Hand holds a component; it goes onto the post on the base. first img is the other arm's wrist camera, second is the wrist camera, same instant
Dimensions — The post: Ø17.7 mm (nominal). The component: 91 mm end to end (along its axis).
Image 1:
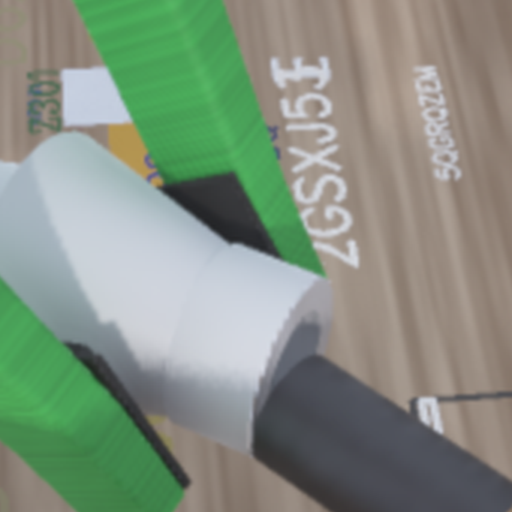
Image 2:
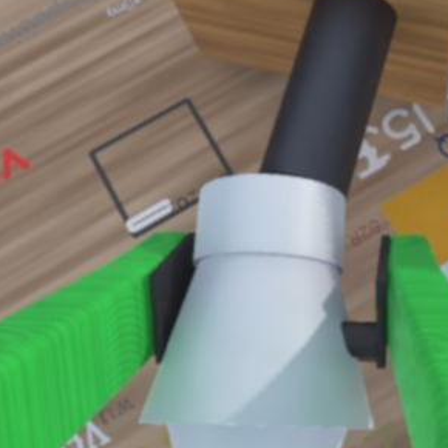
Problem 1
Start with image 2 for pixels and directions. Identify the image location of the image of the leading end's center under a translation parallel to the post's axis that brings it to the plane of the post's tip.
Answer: (278, 180)
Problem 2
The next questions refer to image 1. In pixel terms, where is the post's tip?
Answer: (290, 409)
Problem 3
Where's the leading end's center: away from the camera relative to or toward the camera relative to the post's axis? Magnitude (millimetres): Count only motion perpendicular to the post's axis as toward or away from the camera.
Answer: 1.0 mm away
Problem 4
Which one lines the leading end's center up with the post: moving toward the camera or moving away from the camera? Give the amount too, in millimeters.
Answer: 1.0 mm toward
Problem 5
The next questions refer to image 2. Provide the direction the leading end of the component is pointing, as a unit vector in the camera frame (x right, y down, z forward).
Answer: [0.02, -0.96, 0.30]
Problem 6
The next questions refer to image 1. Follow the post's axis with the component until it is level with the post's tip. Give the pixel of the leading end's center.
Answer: (310, 382)
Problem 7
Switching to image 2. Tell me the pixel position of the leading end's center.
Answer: (273, 196)
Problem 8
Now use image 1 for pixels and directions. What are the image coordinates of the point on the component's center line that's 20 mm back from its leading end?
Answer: (172, 322)
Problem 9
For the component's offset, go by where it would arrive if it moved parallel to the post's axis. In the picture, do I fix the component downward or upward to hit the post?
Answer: Fix it downward in the picture.
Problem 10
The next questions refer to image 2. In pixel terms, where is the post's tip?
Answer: (301, 189)
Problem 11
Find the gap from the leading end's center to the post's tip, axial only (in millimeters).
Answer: 3.2
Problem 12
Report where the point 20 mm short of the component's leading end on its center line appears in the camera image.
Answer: (266, 301)
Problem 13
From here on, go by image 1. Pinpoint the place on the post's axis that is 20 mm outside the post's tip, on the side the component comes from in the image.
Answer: (187, 338)
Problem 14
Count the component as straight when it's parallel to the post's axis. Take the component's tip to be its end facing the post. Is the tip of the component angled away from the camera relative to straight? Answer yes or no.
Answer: yes
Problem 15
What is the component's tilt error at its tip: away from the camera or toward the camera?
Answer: The tip is off by 7° away from the camera.
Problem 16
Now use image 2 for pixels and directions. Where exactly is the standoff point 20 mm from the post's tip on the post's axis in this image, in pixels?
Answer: (271, 288)
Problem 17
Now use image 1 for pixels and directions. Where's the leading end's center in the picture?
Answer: (293, 371)
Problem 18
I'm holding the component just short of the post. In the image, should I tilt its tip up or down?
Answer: Down
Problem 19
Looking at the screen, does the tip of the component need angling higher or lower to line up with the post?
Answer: Lower
